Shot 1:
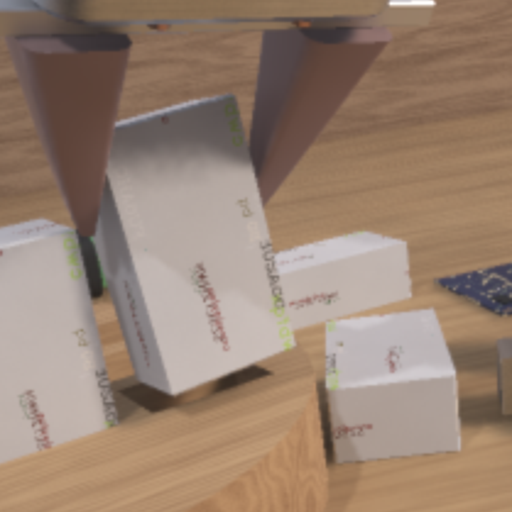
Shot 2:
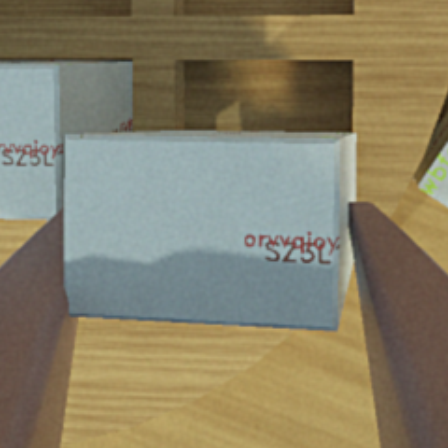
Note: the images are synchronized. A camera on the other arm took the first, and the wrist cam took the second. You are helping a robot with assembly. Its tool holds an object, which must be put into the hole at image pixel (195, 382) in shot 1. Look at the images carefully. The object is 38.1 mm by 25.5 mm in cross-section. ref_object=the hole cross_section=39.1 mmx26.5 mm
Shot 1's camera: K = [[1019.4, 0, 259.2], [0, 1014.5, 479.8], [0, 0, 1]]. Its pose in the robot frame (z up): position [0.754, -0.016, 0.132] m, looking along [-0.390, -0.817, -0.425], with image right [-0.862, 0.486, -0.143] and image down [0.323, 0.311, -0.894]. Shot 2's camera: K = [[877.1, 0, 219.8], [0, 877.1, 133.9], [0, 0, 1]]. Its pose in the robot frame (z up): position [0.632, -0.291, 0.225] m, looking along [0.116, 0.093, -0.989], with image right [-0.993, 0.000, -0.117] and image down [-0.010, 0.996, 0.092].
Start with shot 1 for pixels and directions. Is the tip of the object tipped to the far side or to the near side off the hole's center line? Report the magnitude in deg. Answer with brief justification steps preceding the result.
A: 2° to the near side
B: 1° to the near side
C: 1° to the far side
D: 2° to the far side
If it were straight, the object would be seen about 72° from end-on
It's seen about 74° from end-on
Its back end leans 74 - 72 = 2° to the far side, so its tip points to the near side
Final answer: A

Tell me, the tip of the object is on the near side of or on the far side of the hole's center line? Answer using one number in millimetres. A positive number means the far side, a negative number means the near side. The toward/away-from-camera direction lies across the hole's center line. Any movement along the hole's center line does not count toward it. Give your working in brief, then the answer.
Tip at (215, 365), hole at (195, 382)
Gap along the axis ≈ 8.4 mm
Pushed straight in, it lands at (220, 393)
Its miss has a component of 15.3 px to the near side
Scale that way ≈ 1.17 px/mm
Offset = 15.3 / 1.17 = 13.1 mm
Final answer: -13.1

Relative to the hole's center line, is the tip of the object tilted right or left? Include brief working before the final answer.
Tip at (215, 365)
50 mm back along its center line: (165, 184)
If it were straight, that would be at (184, 181)
The difference has a component of 18.3 px left
At about 3.9 px/mm, that's 18.3 / 3.9 = 4.7 mm
Its back end leans asin(4.7 / 50) = 5° that way, so its tip points right
Final answer: Right

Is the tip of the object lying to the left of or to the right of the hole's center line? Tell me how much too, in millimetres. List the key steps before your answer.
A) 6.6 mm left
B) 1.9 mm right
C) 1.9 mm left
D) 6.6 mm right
Tip at (215, 365), hole at (195, 382)
Gap along the axis ≈ 8.4 mm
Pushed straight in, it lands at (220, 393)
Its miss has a component of 23.1 px right
Scale that way ≈ 3.5 px/mm
Offset = 23.1 / 3.5 = 6.6 mm
Final answer: D

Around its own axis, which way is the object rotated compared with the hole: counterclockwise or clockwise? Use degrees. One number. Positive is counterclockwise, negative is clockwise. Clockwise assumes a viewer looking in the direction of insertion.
0

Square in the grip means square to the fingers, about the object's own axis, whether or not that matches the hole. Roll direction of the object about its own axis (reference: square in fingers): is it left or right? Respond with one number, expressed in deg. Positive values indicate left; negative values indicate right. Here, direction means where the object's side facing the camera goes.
1

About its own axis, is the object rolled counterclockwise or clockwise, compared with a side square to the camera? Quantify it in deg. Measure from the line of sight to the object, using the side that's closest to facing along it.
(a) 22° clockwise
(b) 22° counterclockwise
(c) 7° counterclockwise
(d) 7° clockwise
b
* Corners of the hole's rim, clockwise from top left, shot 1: (116, 390), (232, 354), (275, 373), (152, 413)
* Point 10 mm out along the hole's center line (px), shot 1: (189, 349)
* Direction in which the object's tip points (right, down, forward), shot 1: [0.24, 0.89, 0.39]
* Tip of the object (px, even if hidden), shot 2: (263, 192)
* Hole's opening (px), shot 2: (262, 120)
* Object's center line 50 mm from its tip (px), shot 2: (220, 217)
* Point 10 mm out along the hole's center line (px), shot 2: (259, 123)
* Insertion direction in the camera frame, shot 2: [0.12, -0.09, 0.99]
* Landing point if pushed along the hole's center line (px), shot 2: (266, 186)
